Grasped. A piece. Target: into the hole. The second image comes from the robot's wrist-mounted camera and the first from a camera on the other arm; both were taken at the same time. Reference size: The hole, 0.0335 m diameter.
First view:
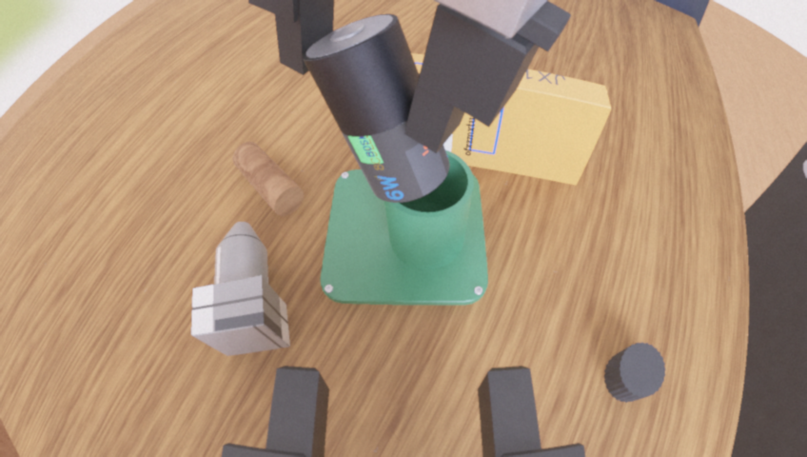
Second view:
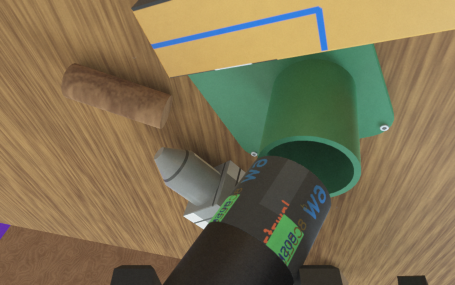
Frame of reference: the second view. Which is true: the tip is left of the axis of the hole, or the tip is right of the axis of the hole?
left
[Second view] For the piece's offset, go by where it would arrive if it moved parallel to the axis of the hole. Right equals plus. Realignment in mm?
6 mm
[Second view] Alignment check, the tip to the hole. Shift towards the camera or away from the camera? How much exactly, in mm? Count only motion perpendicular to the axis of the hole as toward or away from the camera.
5 mm towards
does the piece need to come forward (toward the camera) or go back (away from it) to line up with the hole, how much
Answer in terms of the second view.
forward, 5 mm
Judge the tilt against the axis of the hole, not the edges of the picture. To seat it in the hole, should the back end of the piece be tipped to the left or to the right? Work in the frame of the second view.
right
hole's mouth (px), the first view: (427,179)
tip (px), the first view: (409,173)
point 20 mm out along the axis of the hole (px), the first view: (428,145)
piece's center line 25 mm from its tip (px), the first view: (387,122)
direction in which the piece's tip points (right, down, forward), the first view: [0.33, 0.65, 0.69]
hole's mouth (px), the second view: (306,170)
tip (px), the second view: (288,187)
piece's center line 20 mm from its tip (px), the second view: (263,228)
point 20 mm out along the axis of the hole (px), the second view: (302,217)
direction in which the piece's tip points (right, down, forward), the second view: [0.55, -0.63, 0.55]
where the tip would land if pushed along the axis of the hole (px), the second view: (290,176)
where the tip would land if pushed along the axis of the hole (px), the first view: (410,182)
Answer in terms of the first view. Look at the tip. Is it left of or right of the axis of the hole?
left
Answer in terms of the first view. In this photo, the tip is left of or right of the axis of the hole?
left
